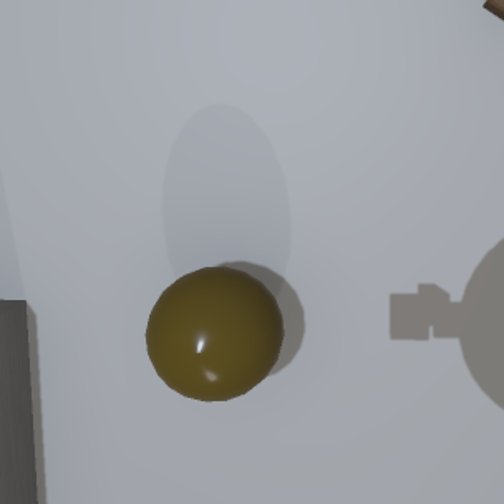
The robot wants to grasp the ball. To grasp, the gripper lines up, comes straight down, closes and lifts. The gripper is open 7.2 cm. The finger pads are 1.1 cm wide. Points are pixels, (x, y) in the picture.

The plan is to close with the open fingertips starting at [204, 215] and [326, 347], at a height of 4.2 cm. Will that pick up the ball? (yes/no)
no
